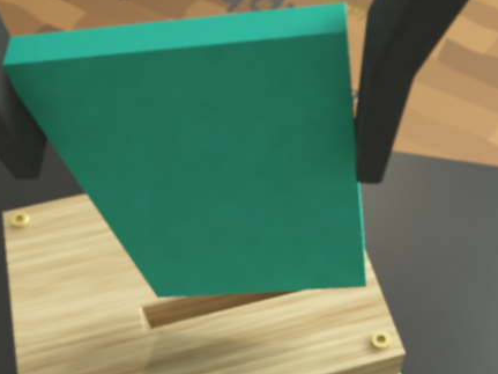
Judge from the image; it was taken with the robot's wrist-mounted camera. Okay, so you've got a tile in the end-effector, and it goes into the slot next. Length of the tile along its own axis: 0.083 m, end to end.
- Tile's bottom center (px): (260, 281)
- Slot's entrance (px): (241, 293)
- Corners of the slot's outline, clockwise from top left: (140, 307), (332, 259), (339, 280), (145, 329)
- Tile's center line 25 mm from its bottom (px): (241, 231)
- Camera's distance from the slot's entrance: 19.8 cm
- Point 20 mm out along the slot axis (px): (234, 256)
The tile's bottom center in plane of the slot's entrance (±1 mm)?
No
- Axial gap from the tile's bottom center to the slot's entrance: 14 mm
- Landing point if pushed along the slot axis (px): (263, 306)
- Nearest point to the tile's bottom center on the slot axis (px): (236, 269)
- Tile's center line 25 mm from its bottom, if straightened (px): (253, 228)
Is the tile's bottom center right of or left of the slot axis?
Right
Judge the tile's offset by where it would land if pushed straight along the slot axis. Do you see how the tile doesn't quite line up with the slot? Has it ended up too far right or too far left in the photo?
It's ended up too far right.
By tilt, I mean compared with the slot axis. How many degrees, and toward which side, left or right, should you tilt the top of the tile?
7 degrees, right
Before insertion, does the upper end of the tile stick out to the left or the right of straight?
left
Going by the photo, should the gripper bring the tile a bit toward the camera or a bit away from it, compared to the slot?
A bit away from the camera, 5 mm.
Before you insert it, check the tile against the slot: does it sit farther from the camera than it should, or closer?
Closer
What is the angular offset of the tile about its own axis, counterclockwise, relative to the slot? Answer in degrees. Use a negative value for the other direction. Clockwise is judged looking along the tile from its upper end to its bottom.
-16
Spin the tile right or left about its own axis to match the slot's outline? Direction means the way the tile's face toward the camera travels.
Right
